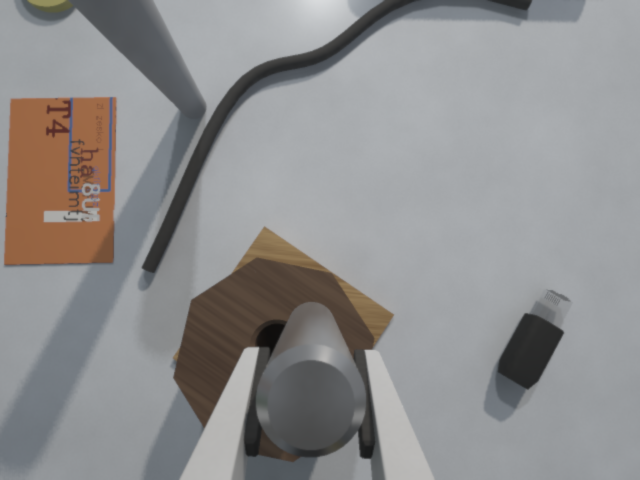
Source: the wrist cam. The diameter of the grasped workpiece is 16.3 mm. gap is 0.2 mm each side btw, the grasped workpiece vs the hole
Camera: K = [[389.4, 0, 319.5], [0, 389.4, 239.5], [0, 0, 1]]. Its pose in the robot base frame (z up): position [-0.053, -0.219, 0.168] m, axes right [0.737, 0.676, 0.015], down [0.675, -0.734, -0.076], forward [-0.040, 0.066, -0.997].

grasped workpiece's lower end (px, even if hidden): [311, 324]
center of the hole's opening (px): [276, 346]
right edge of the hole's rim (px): [298, 346]
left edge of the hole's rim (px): [254, 346]
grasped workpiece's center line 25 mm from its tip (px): [311, 337]
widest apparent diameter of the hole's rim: 45 px
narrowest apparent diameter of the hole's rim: 44 px
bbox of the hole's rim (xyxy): [254, 324, 298, 369]
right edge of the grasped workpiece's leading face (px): [329, 324]
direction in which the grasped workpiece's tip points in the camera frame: [-0.02, 0.08, 1.00]
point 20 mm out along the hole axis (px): [270, 358]
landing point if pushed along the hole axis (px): [311, 321]
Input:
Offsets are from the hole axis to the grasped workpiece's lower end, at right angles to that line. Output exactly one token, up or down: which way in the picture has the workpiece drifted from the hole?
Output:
up
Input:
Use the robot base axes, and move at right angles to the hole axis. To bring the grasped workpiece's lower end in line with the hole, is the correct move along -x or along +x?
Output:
-x
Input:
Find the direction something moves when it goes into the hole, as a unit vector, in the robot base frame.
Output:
[0.00, 0.00, -1.00]
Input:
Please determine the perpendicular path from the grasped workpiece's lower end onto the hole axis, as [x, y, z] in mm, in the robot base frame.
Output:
[-3.4, -15.7, 0.0]
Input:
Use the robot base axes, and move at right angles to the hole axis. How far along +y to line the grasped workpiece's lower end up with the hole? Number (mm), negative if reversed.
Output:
-15.7
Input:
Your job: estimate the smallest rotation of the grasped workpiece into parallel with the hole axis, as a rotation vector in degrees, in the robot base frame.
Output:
[0, 0, 0]
